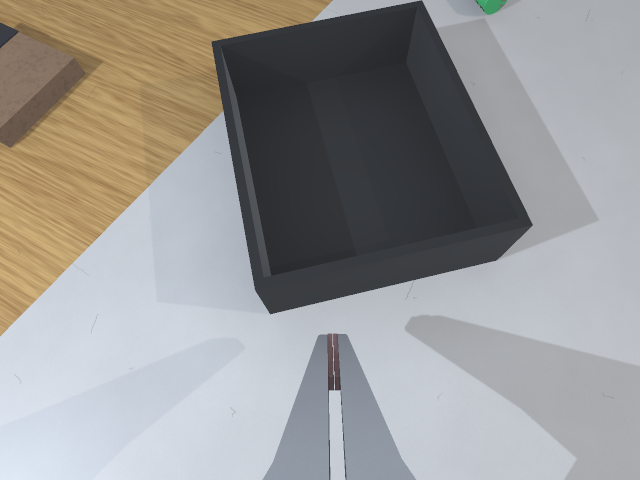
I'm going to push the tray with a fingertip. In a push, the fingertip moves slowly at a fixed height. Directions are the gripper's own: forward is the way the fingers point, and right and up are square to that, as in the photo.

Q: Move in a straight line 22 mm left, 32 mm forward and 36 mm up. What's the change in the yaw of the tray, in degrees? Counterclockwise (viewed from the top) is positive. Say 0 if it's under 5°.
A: -14

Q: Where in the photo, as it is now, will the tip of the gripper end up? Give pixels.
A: [274, 220]

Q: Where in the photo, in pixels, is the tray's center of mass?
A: [350, 155]

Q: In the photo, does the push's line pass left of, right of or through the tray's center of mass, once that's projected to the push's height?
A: Left of it
